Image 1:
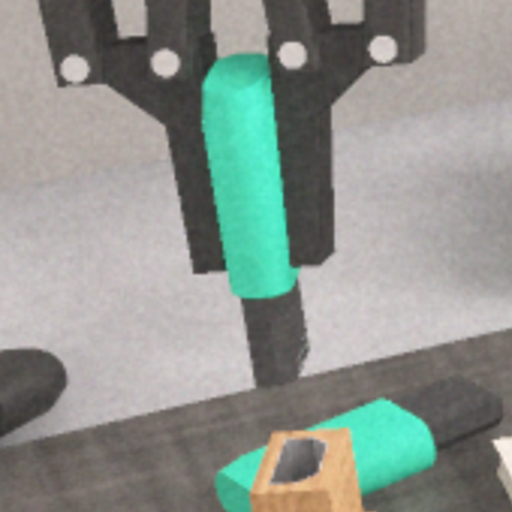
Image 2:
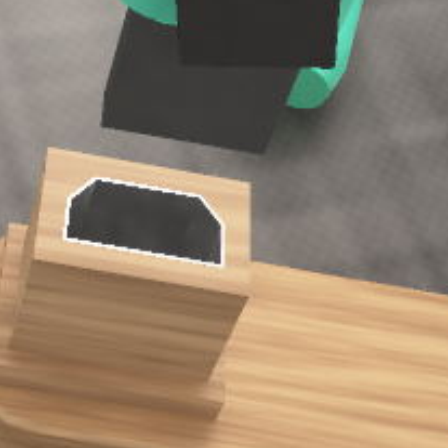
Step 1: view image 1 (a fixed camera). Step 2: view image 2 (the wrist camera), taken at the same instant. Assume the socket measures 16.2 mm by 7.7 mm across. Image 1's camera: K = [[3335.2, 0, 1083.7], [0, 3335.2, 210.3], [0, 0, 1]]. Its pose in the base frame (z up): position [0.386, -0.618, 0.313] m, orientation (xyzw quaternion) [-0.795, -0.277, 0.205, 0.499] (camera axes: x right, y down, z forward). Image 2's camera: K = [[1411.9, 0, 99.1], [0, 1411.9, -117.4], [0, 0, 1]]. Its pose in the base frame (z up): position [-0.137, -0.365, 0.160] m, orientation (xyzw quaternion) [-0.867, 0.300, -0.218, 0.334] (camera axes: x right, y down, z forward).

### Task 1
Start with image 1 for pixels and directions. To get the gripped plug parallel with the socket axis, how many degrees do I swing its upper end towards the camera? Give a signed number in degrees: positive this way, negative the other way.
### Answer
0
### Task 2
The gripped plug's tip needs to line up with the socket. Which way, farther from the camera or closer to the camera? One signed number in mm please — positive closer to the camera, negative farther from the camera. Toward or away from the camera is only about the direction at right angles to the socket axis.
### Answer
0.1
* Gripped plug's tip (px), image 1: [284, 366]
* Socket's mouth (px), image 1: [300, 460]
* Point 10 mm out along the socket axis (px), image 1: [291, 410]
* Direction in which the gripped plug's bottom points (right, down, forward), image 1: [0.05, 0.91, 0.41]
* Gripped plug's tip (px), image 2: [183, 112]
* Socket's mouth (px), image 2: [145, 219]
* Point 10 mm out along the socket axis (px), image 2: [165, 164]
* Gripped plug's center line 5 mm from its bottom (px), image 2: [194, 80]
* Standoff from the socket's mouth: 18.6 mm
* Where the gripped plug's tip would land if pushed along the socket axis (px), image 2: [144, 219]
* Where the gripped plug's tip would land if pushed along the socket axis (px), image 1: [300, 460]
